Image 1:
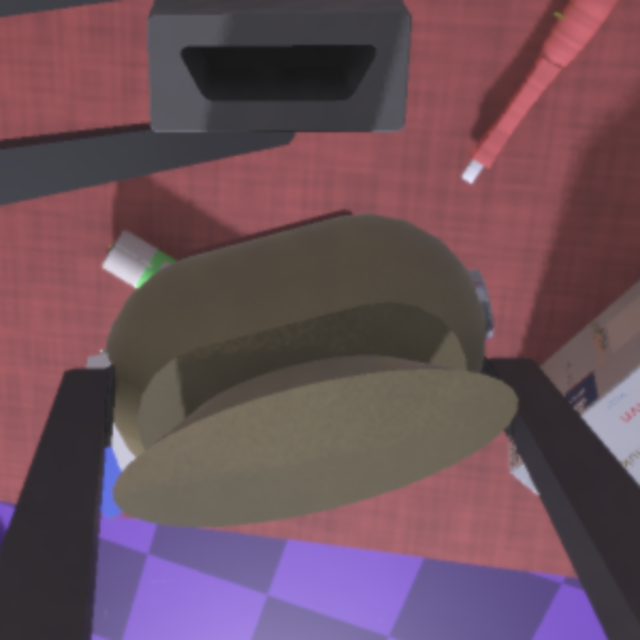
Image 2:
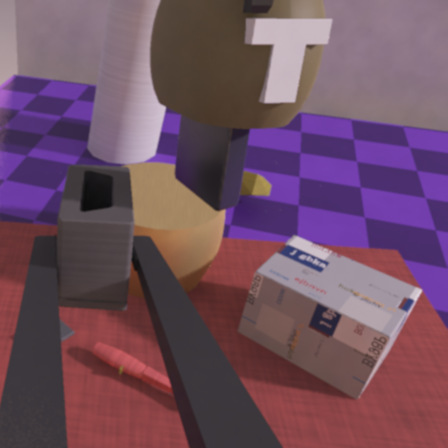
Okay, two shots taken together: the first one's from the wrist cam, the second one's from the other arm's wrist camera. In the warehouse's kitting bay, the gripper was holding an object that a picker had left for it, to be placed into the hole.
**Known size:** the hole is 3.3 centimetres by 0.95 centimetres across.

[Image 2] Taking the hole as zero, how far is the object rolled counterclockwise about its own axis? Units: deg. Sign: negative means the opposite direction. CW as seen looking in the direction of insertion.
15
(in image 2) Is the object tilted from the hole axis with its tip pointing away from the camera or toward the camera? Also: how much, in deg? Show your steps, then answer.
If it were straight, the object would be seen about 68° from end-on
It's seen about 72° from end-on
Its tail end leans 72 - 68 = 4° away from the camera, so its tip points toward the camera
Answer: Toward, 4°
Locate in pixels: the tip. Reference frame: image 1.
[269, 250]
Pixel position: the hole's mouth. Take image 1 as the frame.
[277, 73]
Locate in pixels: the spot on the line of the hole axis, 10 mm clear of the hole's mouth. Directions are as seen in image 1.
[278, 88]
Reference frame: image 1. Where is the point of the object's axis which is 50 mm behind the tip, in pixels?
[296, 379]
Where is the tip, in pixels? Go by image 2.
[206, 192]
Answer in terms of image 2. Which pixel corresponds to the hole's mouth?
[97, 189]
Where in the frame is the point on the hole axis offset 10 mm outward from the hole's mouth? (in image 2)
[99, 158]
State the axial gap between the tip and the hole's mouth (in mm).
1.1 mm
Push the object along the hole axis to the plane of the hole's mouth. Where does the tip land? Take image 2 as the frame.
[205, 196]
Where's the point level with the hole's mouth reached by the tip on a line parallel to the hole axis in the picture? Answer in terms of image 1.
[269, 247]
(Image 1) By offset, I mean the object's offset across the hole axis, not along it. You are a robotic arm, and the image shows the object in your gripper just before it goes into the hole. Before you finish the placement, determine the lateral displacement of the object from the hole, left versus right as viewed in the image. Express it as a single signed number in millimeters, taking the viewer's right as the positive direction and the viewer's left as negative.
-2.9 mm
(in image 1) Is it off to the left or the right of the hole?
left
